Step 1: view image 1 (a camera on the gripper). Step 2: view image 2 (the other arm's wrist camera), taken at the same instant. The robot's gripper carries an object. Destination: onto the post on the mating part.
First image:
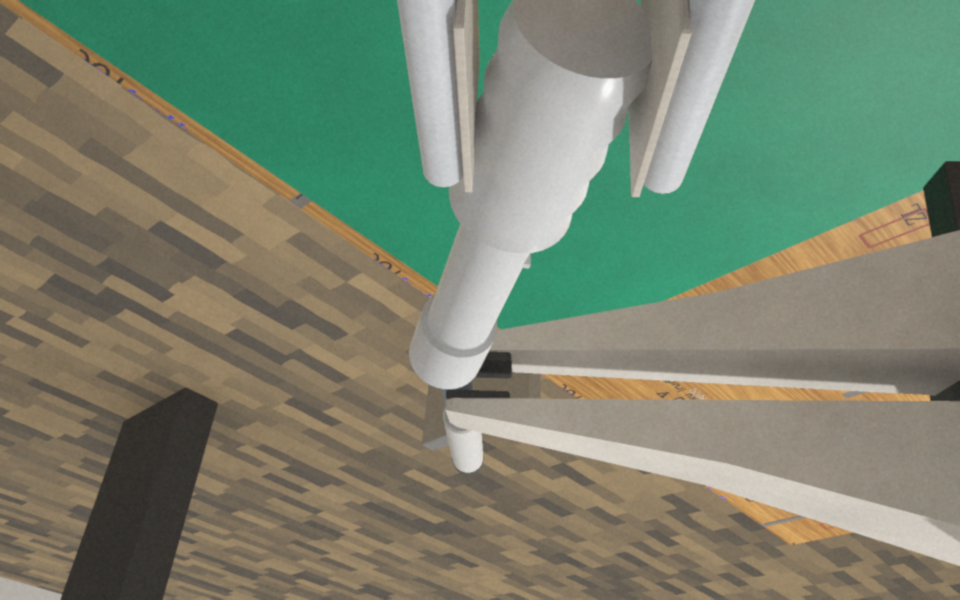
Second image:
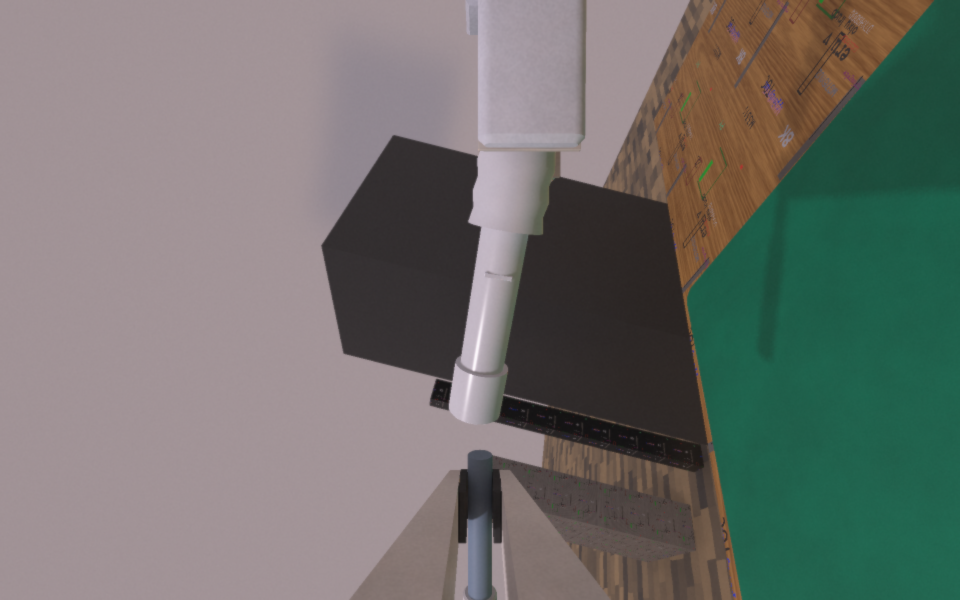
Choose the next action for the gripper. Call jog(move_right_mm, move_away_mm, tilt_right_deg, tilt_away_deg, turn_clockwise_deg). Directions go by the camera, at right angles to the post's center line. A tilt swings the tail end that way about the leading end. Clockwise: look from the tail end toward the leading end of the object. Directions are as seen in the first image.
jog(1.7, 1.5, -15, -6, 0)
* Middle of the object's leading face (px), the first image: [444, 356]
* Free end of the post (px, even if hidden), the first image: [454, 367]
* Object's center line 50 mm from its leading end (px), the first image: [501, 222]
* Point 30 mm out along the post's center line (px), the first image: [447, 321]
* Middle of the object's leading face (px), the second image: [474, 410]
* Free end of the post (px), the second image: [479, 454]
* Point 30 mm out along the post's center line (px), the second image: [479, 357]
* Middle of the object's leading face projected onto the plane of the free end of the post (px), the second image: [474, 452]
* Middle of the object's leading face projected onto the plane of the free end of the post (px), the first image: [448, 374]

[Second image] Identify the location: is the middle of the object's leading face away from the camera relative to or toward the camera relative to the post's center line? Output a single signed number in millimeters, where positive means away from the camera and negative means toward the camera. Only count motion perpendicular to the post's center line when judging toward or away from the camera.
1.4

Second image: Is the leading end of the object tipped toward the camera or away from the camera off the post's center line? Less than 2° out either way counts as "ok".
Away
